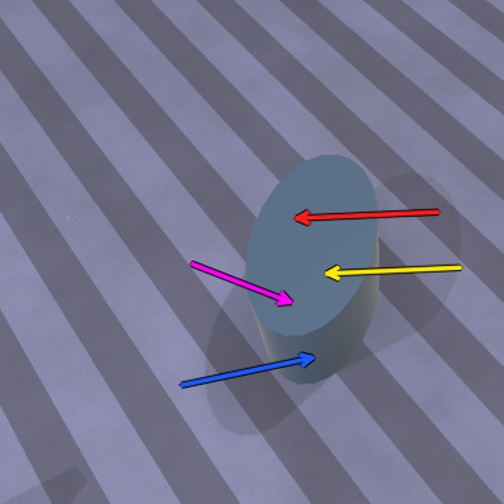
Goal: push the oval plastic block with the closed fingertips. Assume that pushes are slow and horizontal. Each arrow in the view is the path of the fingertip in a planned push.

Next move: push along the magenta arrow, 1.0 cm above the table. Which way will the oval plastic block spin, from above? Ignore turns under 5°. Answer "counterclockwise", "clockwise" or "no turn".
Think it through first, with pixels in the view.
The push goes from [192, 263] to [290, 302].
In the view, it goes mostly right.
The center of mass is at [318, 268]. Projected to the push's height, it's at [320, 282].
The push's line passes below the center of mass.
Pushing right, below the center of mass, turns it counterclockwise.
Answer: counterclockwise
